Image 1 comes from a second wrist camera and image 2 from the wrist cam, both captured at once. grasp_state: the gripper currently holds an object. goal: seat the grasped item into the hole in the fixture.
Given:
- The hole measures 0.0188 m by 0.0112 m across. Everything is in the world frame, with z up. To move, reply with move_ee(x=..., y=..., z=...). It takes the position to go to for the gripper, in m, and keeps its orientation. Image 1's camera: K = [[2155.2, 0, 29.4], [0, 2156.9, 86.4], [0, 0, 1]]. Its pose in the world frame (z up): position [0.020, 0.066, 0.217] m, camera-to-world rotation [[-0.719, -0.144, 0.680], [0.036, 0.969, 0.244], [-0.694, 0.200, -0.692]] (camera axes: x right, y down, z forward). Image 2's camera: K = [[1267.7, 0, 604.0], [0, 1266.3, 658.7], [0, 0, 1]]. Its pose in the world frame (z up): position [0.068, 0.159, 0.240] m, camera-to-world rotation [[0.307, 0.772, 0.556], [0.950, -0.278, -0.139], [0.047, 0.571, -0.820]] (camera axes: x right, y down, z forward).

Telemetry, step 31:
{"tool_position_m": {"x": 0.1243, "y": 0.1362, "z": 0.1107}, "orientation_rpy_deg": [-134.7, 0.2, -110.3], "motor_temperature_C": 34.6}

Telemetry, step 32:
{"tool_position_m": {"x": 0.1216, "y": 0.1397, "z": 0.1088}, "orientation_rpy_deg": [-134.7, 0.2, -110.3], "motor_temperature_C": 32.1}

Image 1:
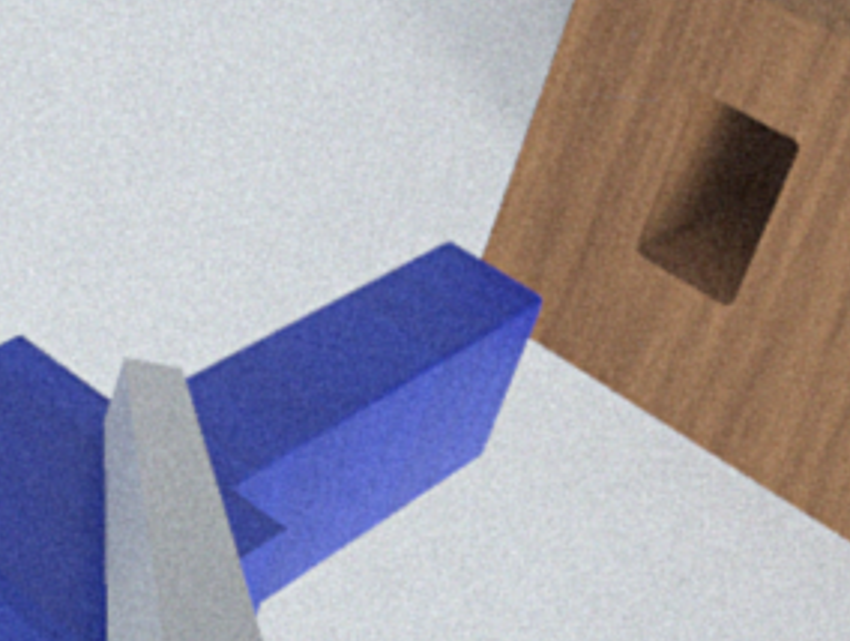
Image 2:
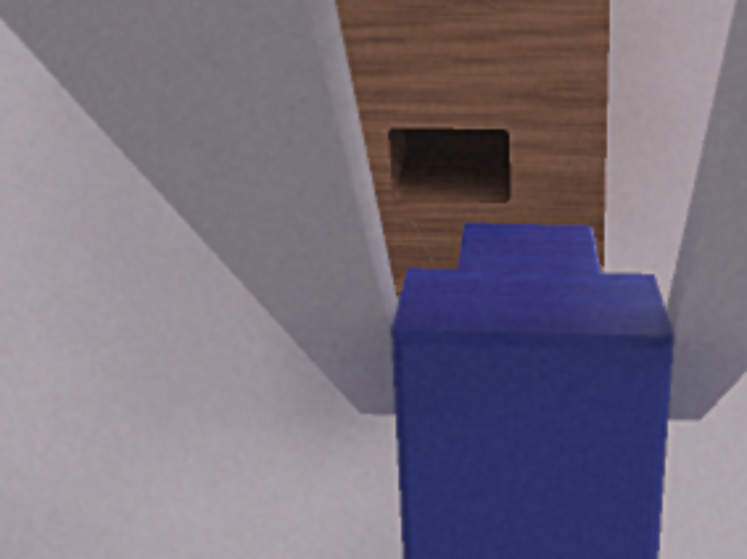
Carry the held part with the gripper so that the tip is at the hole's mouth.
move_ee(x=0.1114, y=0.1303, z=0.0812)

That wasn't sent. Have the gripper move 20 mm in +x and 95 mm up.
move_ee(x=0.1416, y=0.1397, z=0.2038)

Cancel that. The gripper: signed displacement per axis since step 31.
{"x": -0.0027, "y": 0.0035, "z": -0.0019}
